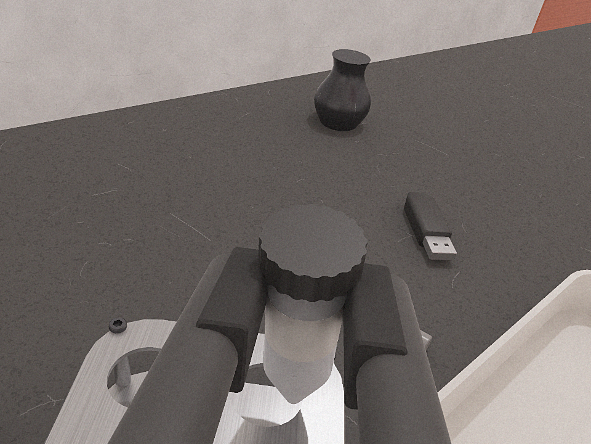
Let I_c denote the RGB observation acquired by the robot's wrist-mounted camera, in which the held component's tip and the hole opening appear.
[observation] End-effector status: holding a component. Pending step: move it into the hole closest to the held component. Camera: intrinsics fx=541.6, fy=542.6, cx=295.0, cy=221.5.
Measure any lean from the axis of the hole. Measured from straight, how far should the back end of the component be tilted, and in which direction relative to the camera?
4°, away from the camera
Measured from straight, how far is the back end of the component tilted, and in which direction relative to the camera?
4°, toward the camera
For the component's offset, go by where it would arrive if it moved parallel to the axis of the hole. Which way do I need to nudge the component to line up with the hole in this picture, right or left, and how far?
Left, 7 mm
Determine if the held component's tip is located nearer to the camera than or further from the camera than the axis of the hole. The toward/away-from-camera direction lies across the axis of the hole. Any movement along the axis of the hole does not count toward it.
Nearer
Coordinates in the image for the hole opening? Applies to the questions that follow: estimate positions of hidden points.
(266, 393)
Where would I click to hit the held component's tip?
(293, 396)
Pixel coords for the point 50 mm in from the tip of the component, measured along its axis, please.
(309, 268)
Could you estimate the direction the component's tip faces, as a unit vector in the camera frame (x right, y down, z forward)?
[-0.07, 0.76, 0.65]
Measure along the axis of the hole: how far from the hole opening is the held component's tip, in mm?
2 mm
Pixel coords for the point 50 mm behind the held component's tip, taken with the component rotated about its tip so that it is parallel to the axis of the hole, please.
(323, 260)
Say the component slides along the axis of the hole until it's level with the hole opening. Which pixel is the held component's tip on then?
(292, 400)
